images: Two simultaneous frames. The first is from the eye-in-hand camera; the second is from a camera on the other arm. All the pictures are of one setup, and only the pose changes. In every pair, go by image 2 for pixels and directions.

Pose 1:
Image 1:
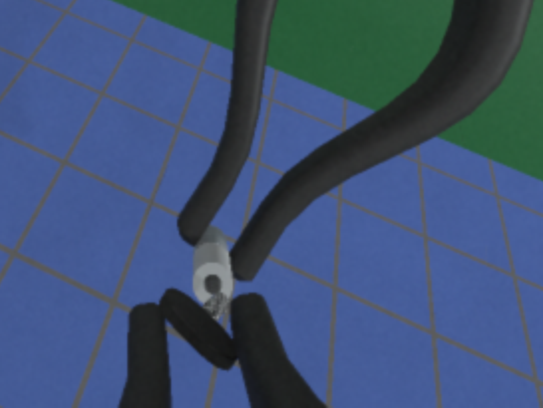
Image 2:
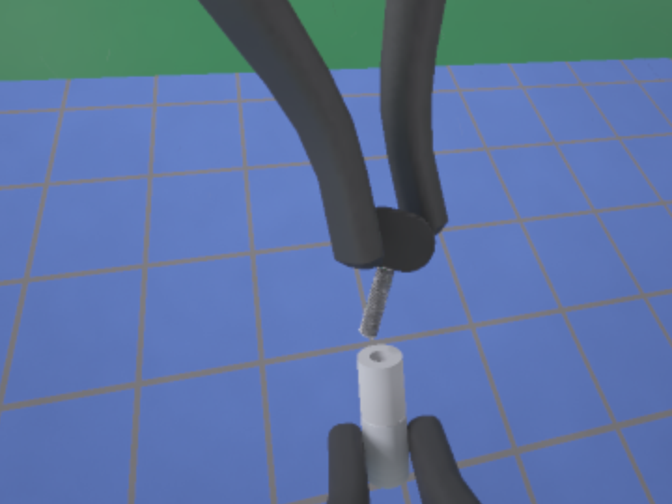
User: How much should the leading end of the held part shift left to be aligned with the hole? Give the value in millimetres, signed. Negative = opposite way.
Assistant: -2.1

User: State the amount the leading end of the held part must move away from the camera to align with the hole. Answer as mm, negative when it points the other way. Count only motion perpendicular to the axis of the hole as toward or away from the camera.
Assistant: -0.3
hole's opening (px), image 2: (379, 356)

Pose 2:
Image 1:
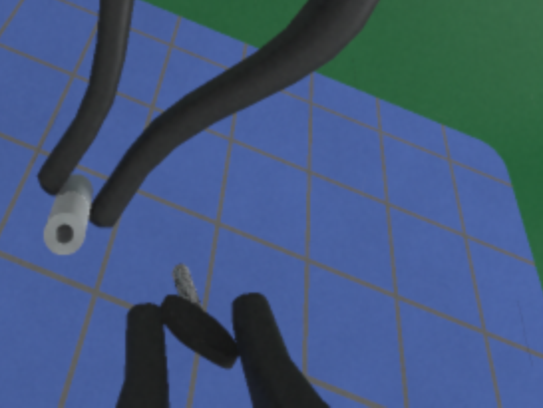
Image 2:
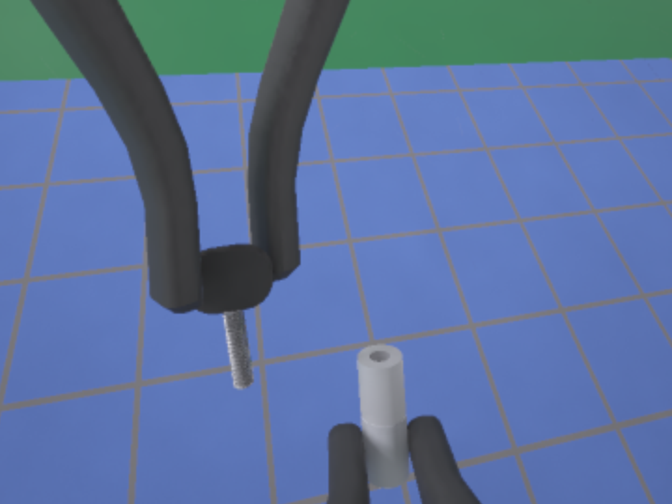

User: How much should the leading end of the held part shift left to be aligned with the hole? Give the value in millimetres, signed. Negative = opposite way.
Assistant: -27.1

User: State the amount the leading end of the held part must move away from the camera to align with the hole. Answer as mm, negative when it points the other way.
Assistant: 6.5
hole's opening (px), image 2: (379, 356)

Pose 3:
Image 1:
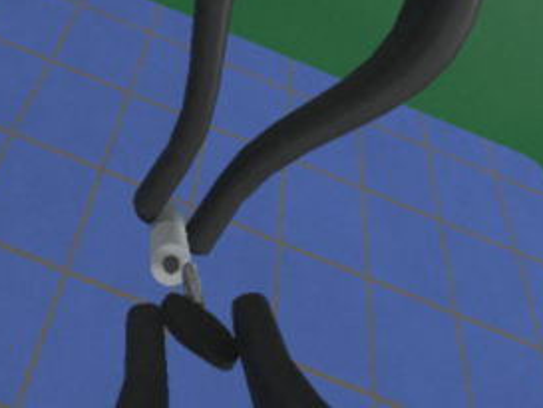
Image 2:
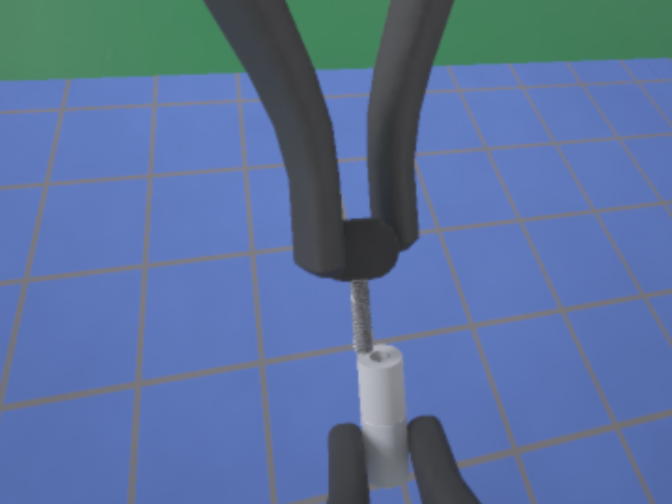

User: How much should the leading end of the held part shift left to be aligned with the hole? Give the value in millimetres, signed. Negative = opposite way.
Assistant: -3.2

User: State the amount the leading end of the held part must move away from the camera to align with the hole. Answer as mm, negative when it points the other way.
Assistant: 2.5
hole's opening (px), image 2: (379, 356)

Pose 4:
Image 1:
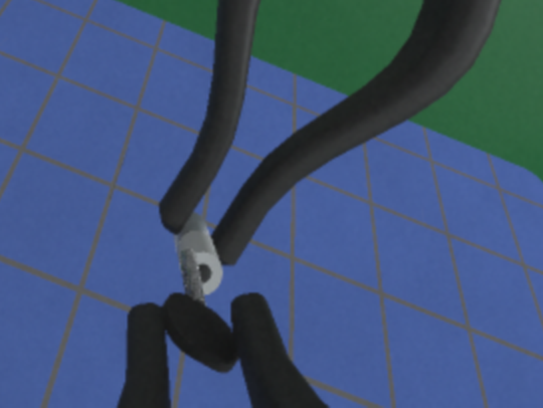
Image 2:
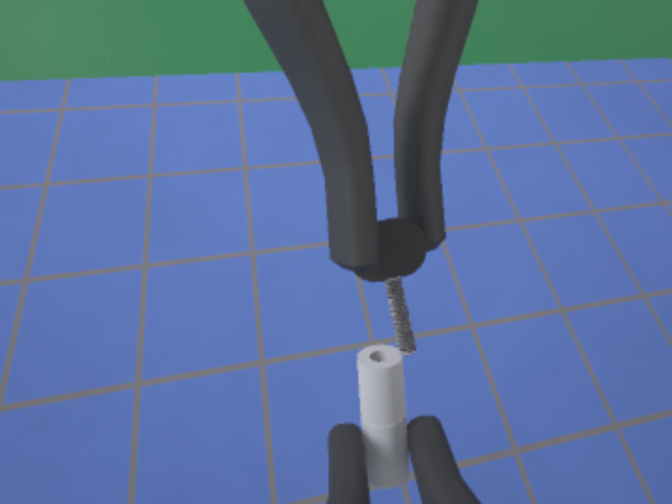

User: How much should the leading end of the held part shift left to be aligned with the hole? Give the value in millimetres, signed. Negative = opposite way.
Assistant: 5.8

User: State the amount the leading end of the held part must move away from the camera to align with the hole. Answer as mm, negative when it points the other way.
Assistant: 1.4
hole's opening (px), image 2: (379, 356)

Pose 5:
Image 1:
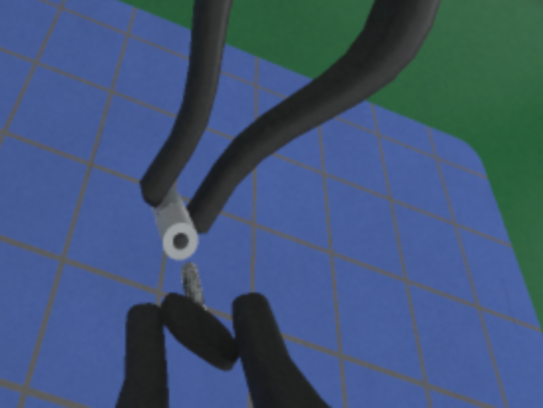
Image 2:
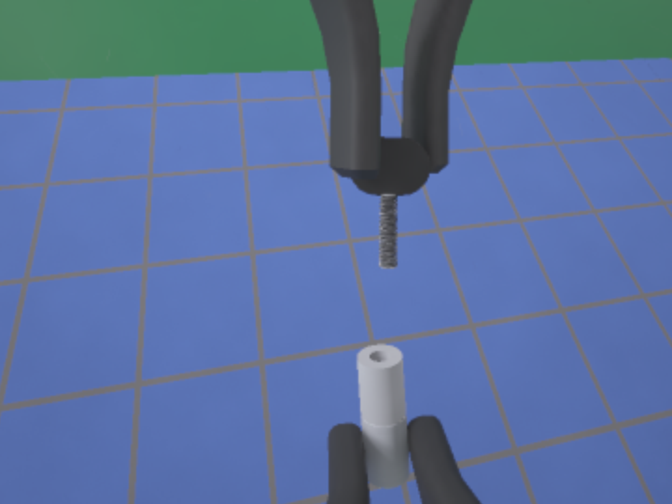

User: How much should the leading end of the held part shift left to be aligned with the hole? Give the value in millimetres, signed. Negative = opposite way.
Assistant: 2.9

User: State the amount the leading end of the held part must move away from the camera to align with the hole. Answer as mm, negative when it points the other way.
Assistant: 1.1
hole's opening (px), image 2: (379, 356)

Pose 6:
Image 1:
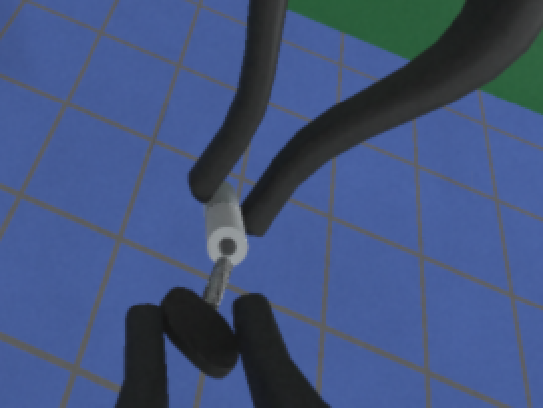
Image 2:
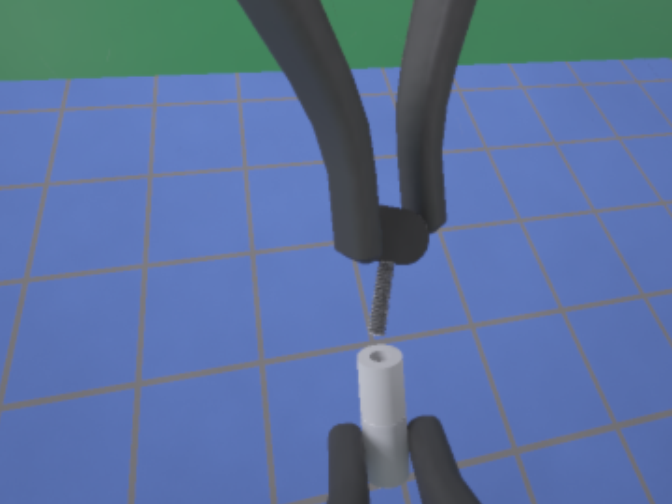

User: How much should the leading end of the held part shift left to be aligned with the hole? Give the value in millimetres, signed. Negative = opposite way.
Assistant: -0.4

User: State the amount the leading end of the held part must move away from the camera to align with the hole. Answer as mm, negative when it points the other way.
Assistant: -2.0
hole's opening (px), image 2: (379, 356)
